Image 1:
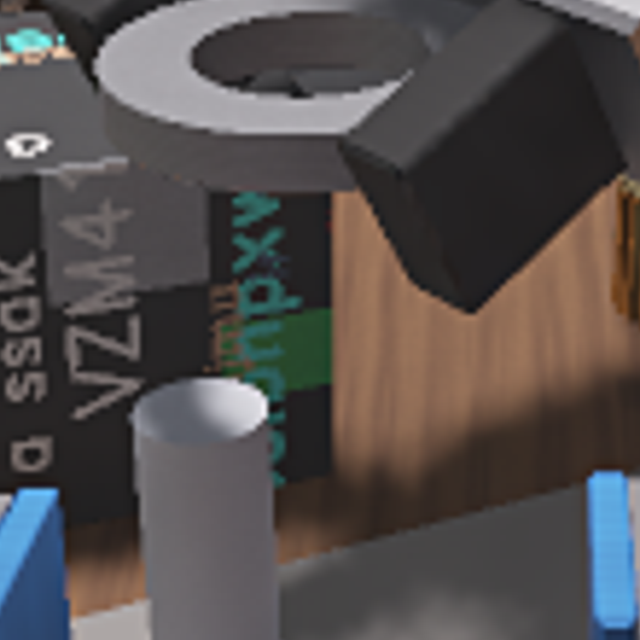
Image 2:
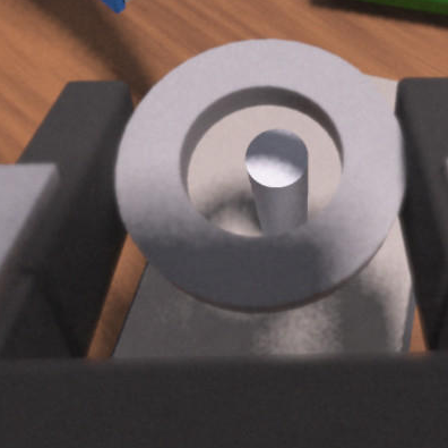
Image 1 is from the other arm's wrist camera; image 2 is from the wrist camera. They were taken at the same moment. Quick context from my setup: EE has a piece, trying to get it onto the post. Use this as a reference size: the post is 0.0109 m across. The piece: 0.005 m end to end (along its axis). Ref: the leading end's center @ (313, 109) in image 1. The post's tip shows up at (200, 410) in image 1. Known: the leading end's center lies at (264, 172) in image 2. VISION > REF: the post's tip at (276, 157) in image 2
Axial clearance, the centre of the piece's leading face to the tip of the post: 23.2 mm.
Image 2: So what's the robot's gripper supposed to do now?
Shift the piece 12.0 mm away from the camera. Then slide it straight on.
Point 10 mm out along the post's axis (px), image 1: (192, 300)
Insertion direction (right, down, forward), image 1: [-0.02, 0.91, 0.42]
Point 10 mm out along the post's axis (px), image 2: (273, 131)
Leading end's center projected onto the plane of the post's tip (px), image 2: (274, 226)
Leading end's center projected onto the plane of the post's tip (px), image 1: (323, 365)
